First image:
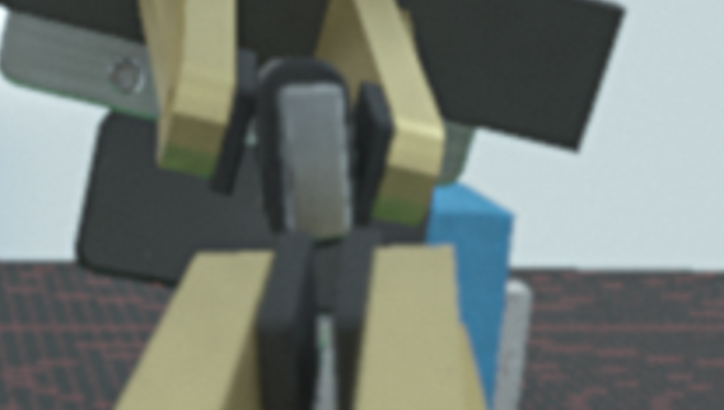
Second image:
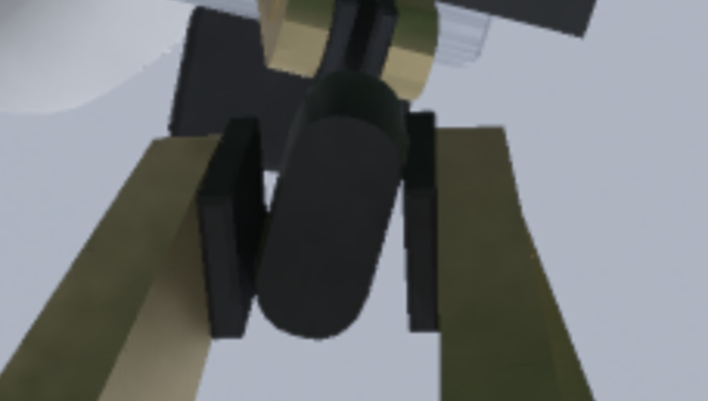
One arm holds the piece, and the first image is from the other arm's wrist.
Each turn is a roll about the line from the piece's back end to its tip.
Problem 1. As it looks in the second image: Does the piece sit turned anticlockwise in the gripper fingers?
no
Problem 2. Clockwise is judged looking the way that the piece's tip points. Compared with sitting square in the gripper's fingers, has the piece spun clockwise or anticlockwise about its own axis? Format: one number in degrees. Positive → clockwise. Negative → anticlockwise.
+18
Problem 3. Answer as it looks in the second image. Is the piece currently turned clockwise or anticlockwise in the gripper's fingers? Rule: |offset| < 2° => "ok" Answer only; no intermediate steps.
clockwise
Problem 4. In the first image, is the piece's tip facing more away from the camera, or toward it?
toward
